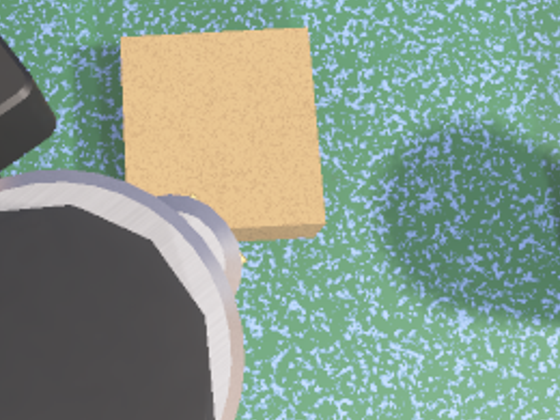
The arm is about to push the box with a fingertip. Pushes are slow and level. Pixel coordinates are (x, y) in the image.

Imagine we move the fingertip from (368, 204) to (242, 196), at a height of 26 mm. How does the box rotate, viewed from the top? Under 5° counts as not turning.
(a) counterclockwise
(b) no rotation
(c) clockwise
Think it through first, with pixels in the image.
In the image, it goes mostly left.
The center of mass is at (218, 139). Projected to the push's height, it's at (219, 133).
The push's line passes below the center of mass.
Pushing left, below the center of mass, turns it clockwise.
Answer: c
